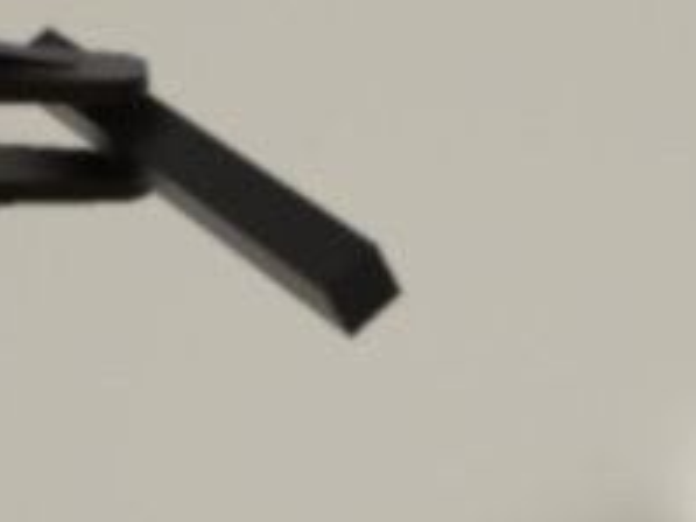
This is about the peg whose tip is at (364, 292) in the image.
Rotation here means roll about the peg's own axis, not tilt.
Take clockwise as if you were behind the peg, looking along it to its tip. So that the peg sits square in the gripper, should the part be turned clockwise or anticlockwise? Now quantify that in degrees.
Anticlockwise, 29 degrees
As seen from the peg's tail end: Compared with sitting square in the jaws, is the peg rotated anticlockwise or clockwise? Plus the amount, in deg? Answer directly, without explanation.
Clockwise, 29 degrees
